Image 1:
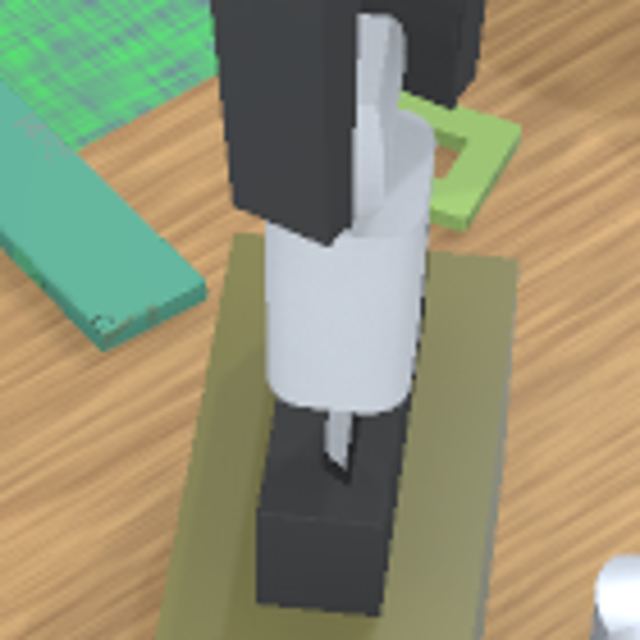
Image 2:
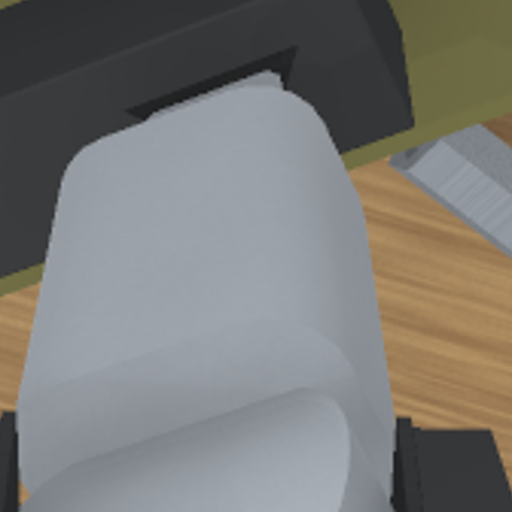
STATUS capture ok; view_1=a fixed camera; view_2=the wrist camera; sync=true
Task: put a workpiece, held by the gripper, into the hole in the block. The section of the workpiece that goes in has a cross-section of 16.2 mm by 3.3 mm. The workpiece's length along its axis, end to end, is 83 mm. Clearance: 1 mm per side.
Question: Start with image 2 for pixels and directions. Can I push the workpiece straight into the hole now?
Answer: Yes. It's lined up and straight, so push it straight in.
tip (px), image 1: (340, 438)
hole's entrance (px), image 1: (341, 441)
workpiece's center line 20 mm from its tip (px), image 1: (343, 353)
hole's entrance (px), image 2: (219, 97)
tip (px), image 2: (215, 101)
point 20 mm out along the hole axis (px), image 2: (218, 198)
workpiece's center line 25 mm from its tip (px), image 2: (212, 230)
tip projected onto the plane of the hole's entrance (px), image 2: (215, 100)
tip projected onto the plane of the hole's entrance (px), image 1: (340, 438)

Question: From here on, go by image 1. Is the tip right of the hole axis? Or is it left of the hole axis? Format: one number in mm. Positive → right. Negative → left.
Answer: -0.1
